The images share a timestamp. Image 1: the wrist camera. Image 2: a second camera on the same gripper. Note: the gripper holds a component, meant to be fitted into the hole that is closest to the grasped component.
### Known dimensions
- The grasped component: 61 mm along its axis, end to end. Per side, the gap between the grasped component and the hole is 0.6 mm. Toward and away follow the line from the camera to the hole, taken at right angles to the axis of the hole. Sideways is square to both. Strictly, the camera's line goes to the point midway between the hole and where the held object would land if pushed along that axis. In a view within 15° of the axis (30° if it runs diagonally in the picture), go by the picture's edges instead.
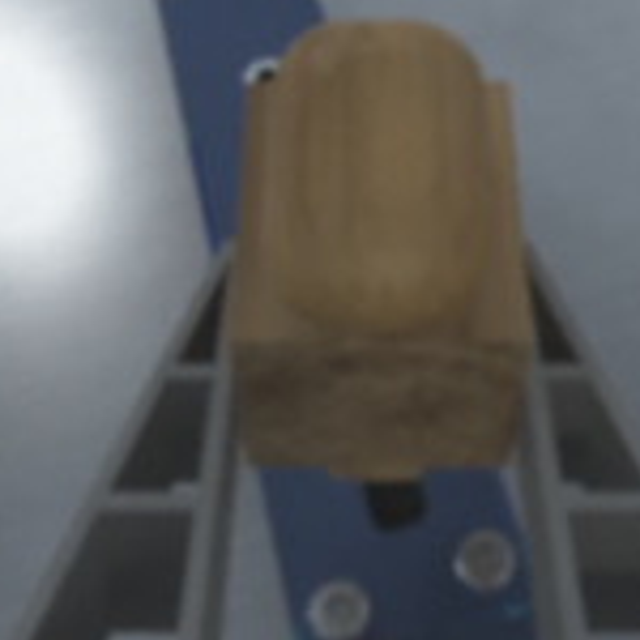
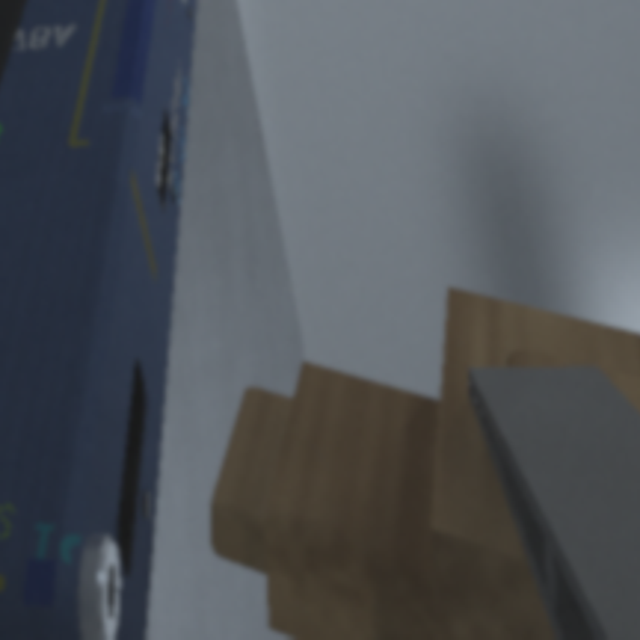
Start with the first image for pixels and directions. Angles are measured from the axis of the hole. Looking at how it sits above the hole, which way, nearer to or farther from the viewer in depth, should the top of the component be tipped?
Away from the viewer
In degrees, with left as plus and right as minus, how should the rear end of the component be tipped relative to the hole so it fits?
+5°
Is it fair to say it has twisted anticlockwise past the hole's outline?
No
